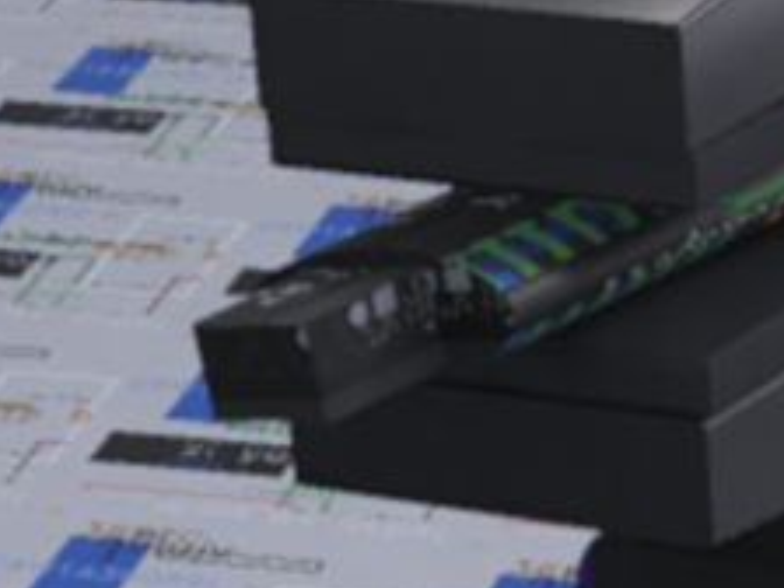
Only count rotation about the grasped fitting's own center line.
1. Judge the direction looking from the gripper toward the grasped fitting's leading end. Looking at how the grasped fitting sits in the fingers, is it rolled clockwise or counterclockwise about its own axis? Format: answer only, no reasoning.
Clockwise

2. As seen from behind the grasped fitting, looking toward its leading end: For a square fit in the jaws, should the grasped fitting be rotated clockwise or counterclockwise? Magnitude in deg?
Counterclockwise, 9°

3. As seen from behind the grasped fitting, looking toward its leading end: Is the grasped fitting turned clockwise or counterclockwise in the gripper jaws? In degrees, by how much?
Clockwise, 9°
